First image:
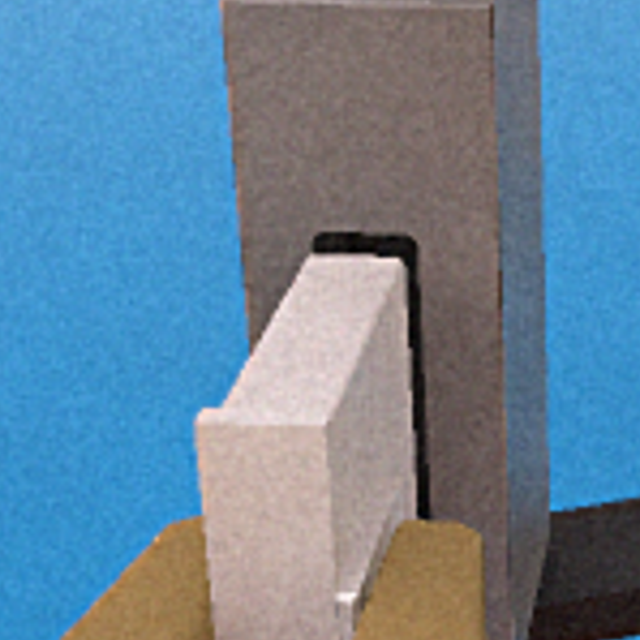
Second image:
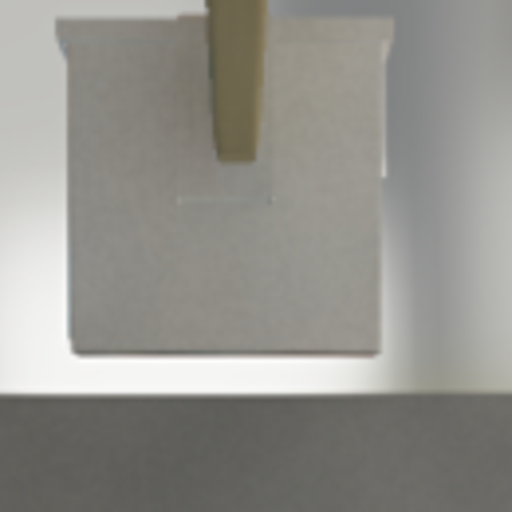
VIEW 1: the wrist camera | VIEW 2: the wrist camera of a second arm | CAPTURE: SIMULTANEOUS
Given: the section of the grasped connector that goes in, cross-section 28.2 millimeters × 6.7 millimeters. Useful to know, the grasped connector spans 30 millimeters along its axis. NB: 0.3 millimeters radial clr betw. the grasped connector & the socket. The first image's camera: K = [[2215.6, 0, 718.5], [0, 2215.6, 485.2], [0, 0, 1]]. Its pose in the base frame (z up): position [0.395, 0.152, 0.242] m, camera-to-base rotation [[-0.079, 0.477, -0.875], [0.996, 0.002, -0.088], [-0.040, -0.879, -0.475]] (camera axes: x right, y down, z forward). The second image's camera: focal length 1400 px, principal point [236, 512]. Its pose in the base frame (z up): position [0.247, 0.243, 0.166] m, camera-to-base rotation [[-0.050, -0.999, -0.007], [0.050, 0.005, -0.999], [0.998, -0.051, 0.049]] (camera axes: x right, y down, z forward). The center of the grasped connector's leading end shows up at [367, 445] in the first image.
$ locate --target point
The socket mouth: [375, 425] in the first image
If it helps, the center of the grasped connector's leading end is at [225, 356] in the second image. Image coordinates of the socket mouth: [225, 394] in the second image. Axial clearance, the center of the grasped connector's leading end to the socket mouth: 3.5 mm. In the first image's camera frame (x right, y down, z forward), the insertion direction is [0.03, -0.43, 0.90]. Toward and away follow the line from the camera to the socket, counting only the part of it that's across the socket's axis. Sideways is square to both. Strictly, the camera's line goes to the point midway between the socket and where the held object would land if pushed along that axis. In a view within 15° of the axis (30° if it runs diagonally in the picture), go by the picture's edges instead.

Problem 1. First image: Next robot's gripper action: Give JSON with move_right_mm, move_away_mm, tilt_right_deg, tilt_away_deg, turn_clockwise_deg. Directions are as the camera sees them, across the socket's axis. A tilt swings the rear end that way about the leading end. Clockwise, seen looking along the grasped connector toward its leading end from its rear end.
{"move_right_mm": 0.0, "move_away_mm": 0.0, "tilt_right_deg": 0, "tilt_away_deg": 0, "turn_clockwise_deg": 0}
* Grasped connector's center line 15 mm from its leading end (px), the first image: [326, 543]
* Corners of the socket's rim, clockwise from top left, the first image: [311, 231], [417, 234], [435, 603], [336, 601]
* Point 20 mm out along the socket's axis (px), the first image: [322, 554]
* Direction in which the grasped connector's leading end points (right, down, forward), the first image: [0.03, -0.43, 0.90]
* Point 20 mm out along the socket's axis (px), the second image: [225, 174]
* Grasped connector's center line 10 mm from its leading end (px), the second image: [225, 246]
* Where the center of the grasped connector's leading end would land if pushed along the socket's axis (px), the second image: [225, 394]
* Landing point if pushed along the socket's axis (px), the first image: [375, 425]
